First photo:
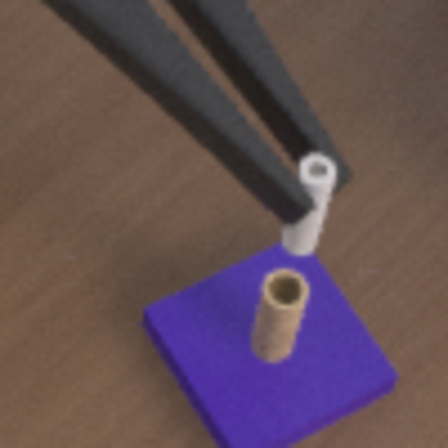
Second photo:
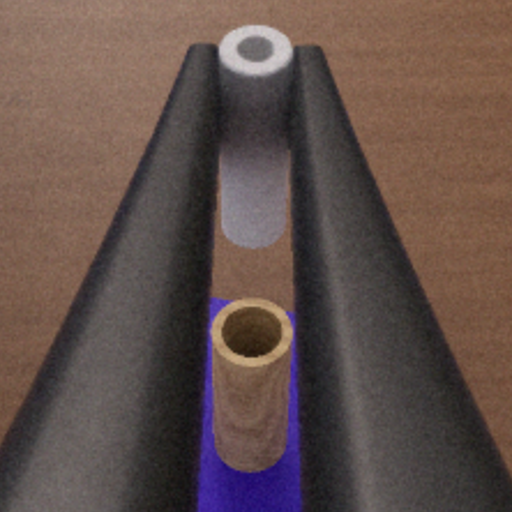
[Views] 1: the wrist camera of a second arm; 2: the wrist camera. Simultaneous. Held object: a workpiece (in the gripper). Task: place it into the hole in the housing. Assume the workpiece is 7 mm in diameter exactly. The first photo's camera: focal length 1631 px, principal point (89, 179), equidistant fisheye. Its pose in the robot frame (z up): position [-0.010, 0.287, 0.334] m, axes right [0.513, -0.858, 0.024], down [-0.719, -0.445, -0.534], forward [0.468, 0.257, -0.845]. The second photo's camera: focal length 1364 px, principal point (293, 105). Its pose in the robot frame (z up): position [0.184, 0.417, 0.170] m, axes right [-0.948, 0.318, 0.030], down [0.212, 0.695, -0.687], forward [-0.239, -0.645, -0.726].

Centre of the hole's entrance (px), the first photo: (285, 289)
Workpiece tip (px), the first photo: (298, 240)
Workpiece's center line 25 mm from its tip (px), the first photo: (316, 173)
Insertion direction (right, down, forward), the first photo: [-0.02, 0.53, 0.85]
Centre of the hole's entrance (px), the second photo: (252, 331)
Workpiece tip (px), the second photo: (253, 223)
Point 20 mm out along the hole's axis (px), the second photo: (253, 227)
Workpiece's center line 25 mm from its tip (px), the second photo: (255, 58)
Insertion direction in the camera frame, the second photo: [-0.03, 0.69, 0.73]
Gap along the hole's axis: 21 mm
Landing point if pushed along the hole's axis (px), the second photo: (251, 331)
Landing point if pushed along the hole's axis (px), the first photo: (285, 289)
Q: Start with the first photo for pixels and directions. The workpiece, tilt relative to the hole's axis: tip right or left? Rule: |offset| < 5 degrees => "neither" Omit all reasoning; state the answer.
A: neither
